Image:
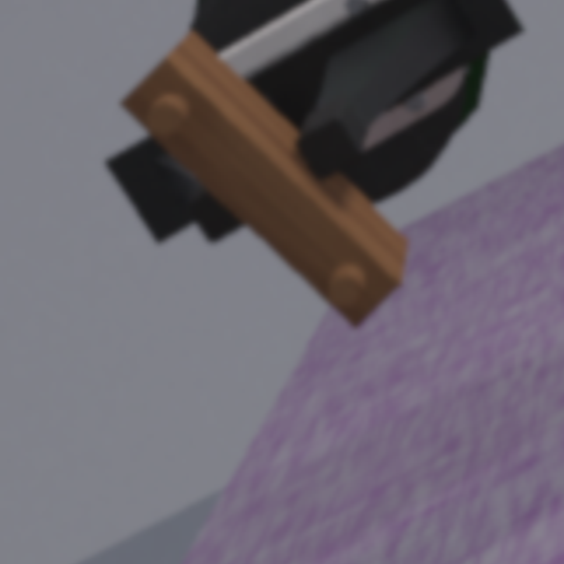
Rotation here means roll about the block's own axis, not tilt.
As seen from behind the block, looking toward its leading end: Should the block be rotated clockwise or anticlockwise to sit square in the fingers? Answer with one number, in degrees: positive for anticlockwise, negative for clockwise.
14.2

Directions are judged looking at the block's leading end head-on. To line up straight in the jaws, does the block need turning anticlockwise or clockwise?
Clockwise

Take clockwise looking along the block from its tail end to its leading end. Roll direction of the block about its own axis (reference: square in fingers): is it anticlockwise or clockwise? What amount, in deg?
14.2° clockwise
